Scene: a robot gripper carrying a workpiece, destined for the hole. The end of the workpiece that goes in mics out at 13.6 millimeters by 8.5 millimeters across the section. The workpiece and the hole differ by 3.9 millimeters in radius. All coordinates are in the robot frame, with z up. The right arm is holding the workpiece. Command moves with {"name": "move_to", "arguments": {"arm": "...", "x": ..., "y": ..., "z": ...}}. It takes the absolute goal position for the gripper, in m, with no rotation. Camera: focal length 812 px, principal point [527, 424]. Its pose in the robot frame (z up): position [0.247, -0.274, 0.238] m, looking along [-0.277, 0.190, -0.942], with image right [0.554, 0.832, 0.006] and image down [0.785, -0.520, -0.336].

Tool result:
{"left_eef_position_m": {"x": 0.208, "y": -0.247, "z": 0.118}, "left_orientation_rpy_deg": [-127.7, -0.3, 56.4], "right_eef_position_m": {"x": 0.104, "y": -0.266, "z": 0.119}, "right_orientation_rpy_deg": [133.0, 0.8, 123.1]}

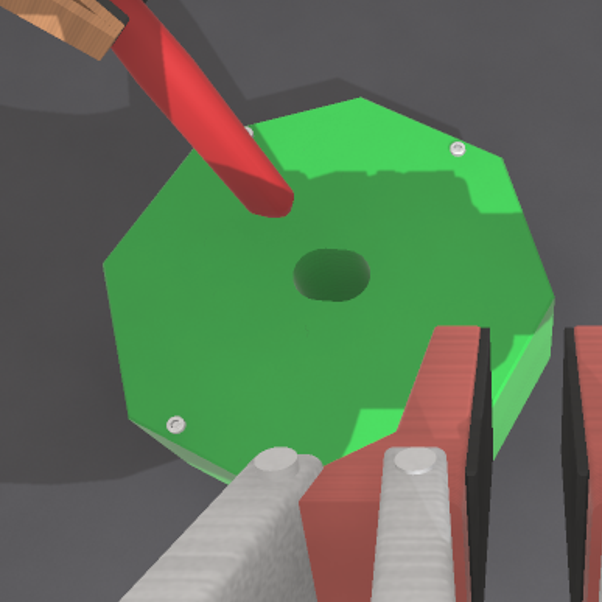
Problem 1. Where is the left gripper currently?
{"x": 0.208, "y": -0.247, "z": 0.118}
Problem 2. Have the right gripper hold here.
{"name": "move_to", "arguments": {"arm": "right", "x": 0.104, "y": -0.266, "z": 0.119}}
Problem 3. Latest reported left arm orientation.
[-127.7, -0.3, 56.4]
